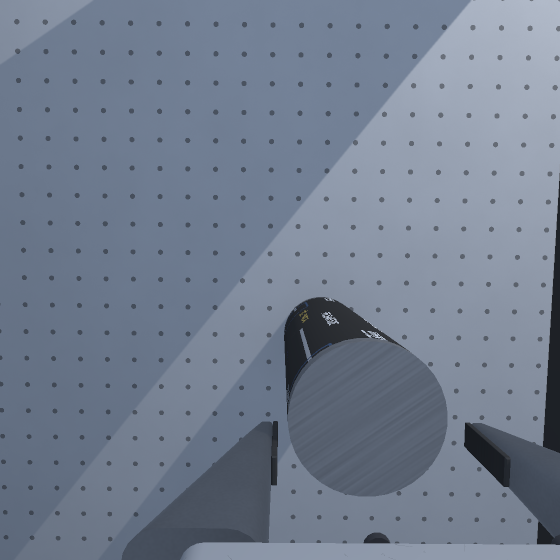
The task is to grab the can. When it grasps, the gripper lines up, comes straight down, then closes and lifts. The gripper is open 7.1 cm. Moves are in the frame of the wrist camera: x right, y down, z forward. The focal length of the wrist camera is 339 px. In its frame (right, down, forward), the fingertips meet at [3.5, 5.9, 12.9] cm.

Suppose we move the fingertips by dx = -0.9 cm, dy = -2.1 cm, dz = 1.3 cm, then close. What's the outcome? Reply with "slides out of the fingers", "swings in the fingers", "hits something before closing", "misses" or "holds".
holds

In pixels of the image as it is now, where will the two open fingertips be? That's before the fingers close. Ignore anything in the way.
[257, 369] and [426, 370]

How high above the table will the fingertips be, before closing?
10.4 cm

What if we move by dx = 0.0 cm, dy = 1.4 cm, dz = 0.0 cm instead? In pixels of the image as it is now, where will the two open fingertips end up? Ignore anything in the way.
[277, 469] and [463, 470]

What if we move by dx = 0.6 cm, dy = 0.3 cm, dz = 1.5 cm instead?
[292, 425] and [459, 426]

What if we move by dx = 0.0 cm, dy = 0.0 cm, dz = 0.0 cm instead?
[277, 432] and [463, 434]
